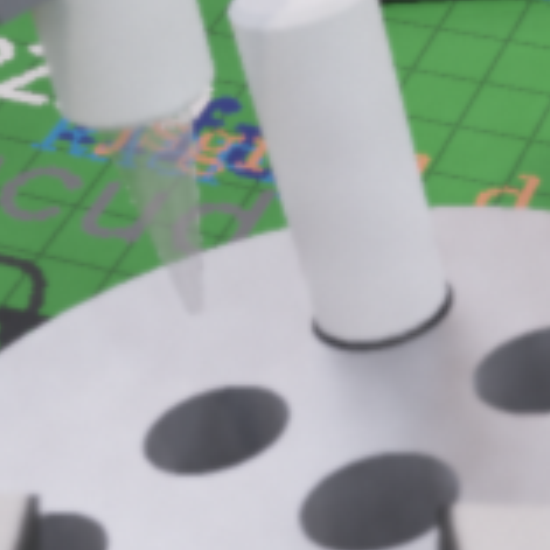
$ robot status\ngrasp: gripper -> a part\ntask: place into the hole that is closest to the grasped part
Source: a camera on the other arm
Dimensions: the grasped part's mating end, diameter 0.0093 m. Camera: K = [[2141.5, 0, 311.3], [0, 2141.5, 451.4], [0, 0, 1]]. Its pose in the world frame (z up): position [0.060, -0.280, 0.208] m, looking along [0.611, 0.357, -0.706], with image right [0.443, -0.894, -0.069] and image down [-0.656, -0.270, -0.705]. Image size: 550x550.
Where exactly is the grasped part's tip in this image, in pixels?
(196, 309)

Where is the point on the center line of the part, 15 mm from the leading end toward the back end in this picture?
(158, 170)

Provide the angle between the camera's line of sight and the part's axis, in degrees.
62

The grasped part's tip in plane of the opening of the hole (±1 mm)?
No

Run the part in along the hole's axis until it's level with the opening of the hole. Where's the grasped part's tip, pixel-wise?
(237, 439)

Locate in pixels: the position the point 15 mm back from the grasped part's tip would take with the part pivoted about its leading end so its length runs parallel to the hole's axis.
(152, 173)

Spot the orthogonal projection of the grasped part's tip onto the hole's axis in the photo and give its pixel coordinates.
(174, 301)

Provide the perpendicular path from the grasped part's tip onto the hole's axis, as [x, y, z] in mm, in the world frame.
[1.1, 3.1, -0.8]

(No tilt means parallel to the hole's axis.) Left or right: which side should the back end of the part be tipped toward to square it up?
Left

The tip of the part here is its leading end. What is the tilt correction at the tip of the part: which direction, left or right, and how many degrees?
Right, 2°

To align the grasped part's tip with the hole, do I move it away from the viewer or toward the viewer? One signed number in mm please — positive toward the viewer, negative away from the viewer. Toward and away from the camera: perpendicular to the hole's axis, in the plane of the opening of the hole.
-3

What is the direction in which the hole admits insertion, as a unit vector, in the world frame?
[-0.08, -0.23, -0.97]

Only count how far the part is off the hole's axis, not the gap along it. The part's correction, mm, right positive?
-2 mm

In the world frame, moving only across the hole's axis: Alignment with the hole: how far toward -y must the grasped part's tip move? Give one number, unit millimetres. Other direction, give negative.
-3

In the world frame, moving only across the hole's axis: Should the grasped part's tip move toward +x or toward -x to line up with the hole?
+x

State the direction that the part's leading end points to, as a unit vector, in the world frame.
[-0.12, -0.21, -0.97]
